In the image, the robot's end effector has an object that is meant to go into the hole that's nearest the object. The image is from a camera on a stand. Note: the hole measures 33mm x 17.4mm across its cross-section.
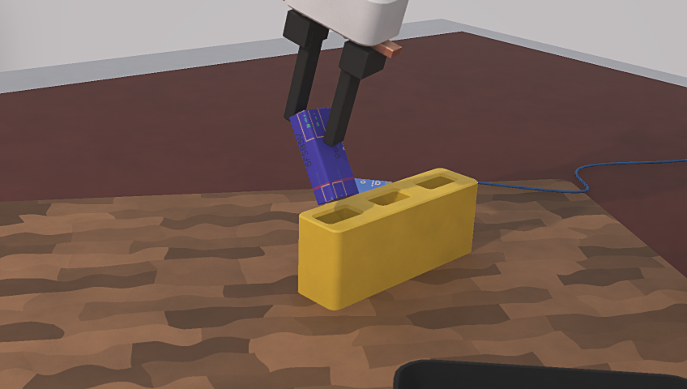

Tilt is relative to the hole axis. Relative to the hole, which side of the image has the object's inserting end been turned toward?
Right
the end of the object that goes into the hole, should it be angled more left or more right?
left
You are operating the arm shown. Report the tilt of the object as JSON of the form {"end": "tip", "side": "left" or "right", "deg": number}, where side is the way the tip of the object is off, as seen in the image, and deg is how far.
{"end": "tip", "side": "right", "deg": 20}
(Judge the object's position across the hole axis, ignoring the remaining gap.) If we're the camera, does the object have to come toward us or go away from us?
away from us
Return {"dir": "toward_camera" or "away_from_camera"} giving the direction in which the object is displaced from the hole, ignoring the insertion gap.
{"dir": "toward_camera"}
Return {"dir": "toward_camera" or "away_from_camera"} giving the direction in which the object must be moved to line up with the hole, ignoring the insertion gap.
{"dir": "away_from_camera"}
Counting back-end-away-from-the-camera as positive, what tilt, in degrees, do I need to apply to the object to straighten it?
-26 degrees
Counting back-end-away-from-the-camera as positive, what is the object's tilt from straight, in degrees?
26 degrees
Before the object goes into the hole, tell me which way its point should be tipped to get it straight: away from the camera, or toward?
Away
